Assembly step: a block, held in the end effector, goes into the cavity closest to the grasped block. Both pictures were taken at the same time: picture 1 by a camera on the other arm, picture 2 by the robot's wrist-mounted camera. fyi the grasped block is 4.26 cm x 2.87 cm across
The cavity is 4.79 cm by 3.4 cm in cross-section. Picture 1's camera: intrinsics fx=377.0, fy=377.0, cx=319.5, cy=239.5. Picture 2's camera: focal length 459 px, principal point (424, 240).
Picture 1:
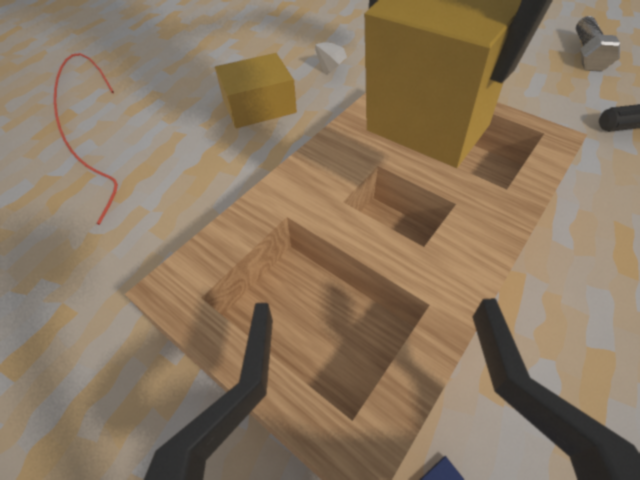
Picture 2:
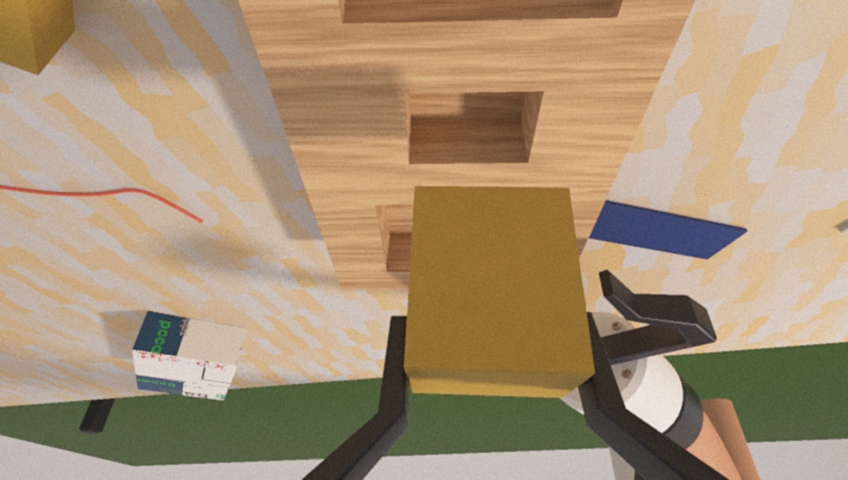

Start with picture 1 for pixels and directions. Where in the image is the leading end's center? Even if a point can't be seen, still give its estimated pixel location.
(426, 128)

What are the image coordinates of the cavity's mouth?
(399, 203)

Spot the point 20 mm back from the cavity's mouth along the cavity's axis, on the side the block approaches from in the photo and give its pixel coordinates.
(405, 175)

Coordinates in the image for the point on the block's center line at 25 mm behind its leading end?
(434, 77)

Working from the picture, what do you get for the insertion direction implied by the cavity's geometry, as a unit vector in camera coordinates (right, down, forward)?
[0.02, 0.59, 0.81]

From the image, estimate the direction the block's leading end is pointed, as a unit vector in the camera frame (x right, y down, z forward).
[0.12, 0.52, 0.84]

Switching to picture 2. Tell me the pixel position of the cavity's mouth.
(470, 130)

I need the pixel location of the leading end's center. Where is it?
(486, 212)

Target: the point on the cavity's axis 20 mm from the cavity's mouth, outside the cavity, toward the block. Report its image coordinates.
(473, 169)

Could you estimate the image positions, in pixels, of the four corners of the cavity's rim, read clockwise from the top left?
(403, 93), (544, 91), (528, 162), (408, 164)

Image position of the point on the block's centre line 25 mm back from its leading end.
(489, 288)

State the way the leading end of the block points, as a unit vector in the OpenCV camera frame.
[0.04, -0.88, 0.48]

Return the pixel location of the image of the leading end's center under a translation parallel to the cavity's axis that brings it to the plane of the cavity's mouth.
(478, 117)

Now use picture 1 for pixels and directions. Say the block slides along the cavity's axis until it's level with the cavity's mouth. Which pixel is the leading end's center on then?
(409, 198)

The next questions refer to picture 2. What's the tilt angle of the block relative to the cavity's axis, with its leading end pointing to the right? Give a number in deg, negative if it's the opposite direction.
2.6

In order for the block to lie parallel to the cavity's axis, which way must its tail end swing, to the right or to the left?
Right

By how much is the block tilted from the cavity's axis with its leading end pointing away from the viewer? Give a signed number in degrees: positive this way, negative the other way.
-6.6

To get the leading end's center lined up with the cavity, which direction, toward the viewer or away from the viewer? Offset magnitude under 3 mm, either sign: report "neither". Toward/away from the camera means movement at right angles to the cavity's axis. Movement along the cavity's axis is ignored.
Away
